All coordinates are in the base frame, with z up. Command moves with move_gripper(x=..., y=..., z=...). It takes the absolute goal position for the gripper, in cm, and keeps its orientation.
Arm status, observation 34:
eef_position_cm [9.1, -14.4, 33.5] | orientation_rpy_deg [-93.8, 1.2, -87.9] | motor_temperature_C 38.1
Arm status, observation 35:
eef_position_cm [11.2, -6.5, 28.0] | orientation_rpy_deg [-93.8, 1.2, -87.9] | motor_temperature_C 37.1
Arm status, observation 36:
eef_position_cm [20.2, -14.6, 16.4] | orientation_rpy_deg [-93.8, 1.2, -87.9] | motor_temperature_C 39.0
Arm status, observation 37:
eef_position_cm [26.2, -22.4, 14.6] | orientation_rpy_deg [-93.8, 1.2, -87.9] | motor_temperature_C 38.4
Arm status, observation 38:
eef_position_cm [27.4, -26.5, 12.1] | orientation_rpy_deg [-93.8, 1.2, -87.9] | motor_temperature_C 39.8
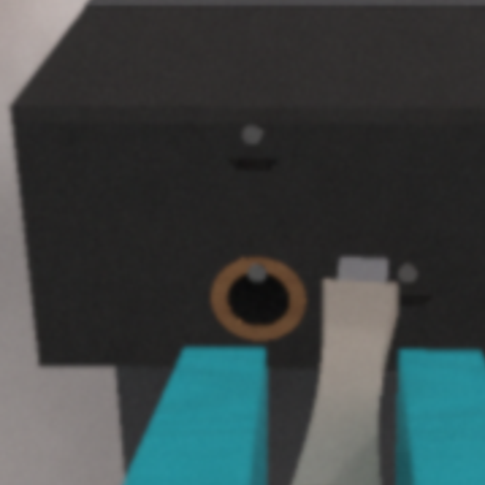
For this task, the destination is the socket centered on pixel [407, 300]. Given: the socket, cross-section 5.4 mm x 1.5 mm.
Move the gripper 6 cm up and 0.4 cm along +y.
move_gripper(x=27.4, y=-26.1, z=18.1)
